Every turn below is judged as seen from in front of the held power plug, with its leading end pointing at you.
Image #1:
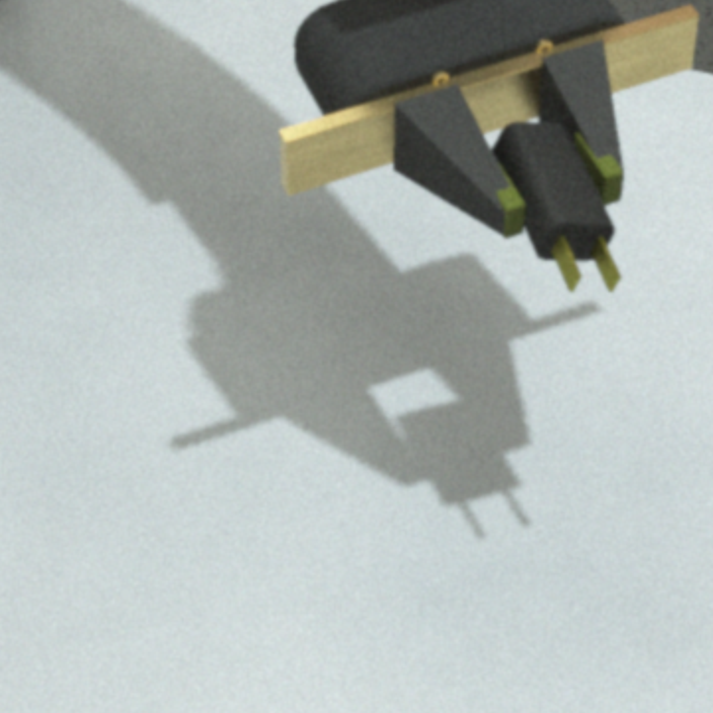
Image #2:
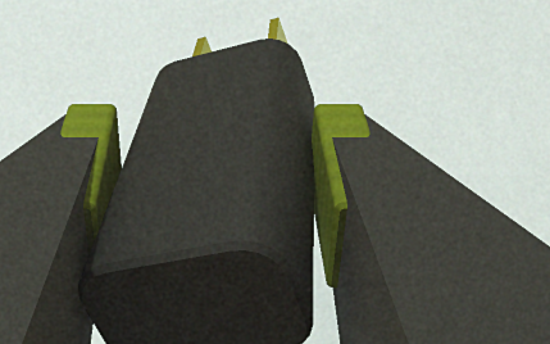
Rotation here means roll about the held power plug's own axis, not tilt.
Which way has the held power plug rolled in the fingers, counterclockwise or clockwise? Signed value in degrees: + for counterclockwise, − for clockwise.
-20
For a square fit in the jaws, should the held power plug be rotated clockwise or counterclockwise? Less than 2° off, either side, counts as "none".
Counterclockwise
